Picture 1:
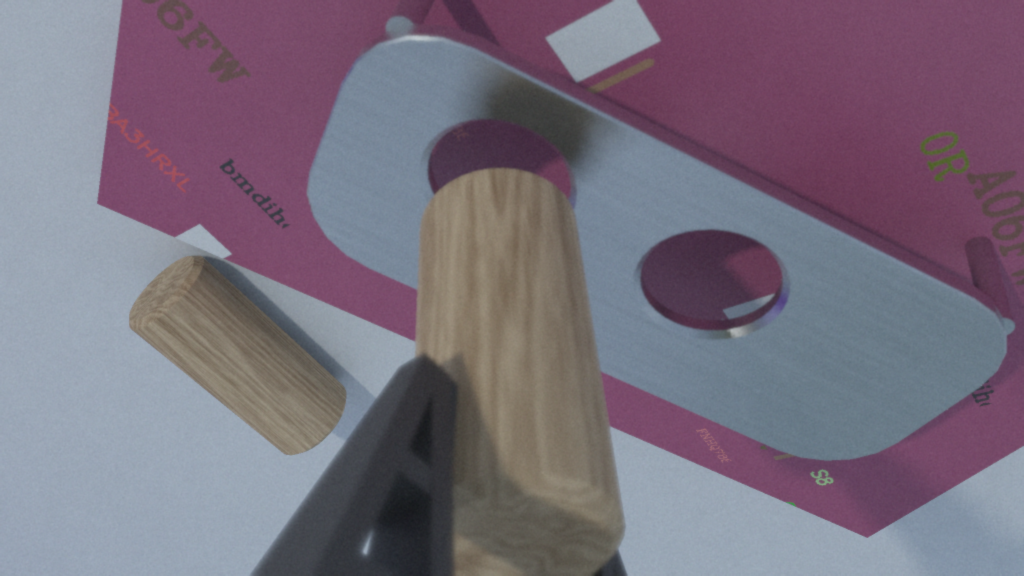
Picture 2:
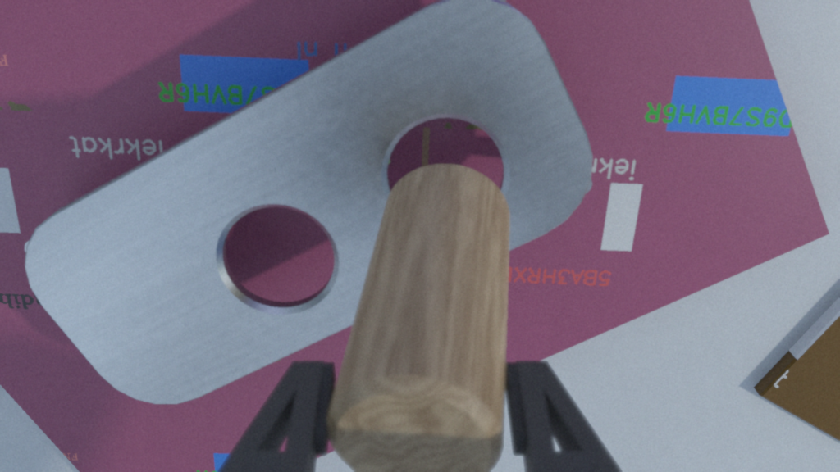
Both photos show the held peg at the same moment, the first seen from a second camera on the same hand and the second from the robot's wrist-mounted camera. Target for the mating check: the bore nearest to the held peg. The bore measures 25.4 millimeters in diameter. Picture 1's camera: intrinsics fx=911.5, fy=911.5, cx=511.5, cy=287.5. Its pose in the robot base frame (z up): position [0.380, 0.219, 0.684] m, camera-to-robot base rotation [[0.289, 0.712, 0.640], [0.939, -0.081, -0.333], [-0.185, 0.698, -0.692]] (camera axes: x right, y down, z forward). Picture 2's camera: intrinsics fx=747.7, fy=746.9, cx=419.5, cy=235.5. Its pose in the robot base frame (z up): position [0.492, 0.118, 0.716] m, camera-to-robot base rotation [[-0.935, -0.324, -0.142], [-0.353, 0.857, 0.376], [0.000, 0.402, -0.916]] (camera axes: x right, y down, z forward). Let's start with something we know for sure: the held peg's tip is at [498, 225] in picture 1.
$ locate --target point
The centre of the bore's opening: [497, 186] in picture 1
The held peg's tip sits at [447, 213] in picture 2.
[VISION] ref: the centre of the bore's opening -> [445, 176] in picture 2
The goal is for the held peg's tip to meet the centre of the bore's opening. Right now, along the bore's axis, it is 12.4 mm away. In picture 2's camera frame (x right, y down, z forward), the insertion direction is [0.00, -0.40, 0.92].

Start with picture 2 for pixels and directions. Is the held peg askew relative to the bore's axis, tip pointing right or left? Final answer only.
Right
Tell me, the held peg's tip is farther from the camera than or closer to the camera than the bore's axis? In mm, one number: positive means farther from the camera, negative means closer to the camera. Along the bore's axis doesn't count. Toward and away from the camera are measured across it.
3
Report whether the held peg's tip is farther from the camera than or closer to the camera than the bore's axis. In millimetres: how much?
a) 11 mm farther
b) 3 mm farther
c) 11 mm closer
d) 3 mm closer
b
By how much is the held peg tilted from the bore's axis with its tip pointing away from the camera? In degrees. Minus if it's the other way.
-11
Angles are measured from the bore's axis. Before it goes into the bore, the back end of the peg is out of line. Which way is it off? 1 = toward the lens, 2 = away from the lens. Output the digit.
2
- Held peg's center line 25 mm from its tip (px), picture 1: [505, 338]
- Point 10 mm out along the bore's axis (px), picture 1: [485, 224]
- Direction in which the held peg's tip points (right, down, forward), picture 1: [-0.05, -0.68, 0.73]
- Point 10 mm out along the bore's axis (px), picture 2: [447, 193]
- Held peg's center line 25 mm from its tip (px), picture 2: [435, 292]
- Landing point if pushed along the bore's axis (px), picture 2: [445, 191]
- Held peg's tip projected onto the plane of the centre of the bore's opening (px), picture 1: [512, 178]
